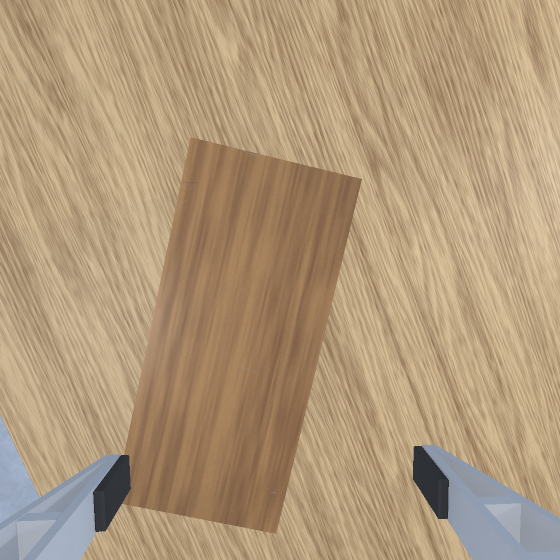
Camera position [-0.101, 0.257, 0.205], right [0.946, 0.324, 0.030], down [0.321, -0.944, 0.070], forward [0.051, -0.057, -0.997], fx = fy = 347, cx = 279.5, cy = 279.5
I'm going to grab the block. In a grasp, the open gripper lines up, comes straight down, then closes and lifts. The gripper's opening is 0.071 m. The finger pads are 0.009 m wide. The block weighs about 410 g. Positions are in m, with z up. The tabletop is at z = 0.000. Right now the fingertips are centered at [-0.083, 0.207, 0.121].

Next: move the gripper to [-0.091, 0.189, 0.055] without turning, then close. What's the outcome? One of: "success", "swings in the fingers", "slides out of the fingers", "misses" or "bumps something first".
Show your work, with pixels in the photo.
Open fingertips: [161, 410] and [321, 406]
Their height above the table: 0.055 m
Way in: a finger hits the block at [137, 449].
Answer: bumps something first

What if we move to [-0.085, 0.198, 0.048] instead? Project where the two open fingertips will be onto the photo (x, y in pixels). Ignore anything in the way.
[185, 389] and [338, 386]

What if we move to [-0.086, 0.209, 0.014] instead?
[203, 347] and [330, 344]

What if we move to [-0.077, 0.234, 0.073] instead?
[218, 336] and [400, 332]

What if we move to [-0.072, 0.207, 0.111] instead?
[183, 460] and [433, 452]

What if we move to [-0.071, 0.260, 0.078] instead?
[251, 277] and [443, 274]

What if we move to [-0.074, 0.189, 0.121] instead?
[144, 547] and [421, 536]
